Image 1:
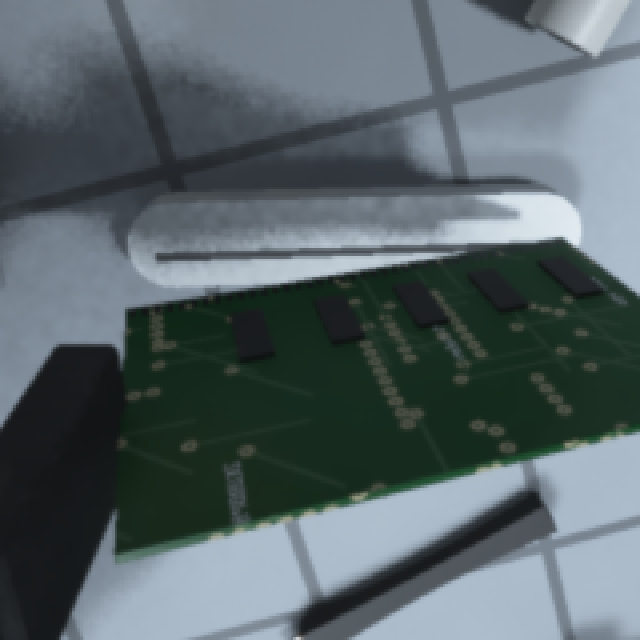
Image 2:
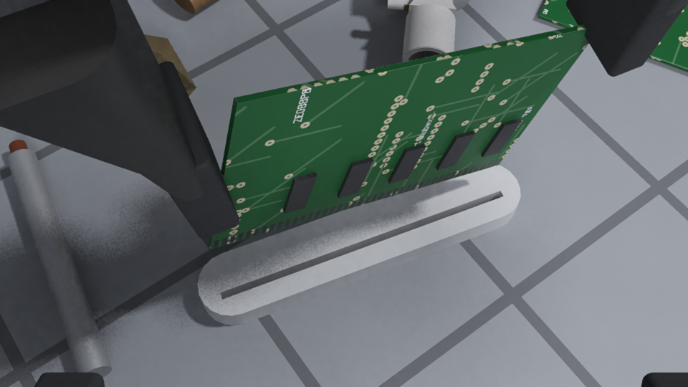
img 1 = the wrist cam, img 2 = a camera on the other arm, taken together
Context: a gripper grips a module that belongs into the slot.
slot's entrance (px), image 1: [358, 251]
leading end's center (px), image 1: [361, 273]
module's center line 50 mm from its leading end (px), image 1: [463, 439]
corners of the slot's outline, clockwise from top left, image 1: [162, 253], [546, 240], [546, 249], [163, 262]
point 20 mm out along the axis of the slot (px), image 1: [362, 290]
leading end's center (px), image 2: [365, 201]
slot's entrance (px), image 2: [367, 242]
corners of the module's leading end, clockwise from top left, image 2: [215, 241], [489, 162], [492, 167], [218, 247]
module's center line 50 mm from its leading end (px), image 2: [429, 75]
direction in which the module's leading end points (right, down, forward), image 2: [-0.23, 0.51, 0.83]
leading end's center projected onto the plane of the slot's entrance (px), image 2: [362, 233]
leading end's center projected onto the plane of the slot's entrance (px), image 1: [358, 238]
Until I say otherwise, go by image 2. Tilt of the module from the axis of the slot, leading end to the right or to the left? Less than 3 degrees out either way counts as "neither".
left
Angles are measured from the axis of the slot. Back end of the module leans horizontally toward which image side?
Right
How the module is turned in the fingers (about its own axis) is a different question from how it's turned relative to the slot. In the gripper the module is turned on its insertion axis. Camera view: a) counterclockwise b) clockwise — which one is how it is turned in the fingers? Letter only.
a
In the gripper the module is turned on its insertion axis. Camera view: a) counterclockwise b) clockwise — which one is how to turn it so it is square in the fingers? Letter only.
b
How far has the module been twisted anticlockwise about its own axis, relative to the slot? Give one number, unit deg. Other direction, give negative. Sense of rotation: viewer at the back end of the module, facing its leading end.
2
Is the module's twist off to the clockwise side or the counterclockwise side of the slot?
counterclockwise
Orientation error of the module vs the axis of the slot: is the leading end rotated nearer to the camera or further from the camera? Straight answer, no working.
nearer
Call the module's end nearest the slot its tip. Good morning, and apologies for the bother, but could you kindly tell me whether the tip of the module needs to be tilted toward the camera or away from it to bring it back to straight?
Away
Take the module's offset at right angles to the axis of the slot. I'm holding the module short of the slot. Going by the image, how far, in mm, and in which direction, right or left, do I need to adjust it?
1.4 mm, right
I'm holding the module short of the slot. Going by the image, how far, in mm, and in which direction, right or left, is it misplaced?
1.4 mm, left
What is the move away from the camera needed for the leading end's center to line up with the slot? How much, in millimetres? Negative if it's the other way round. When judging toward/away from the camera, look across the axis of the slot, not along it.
-2.5
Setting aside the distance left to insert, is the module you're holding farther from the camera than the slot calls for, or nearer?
Farther
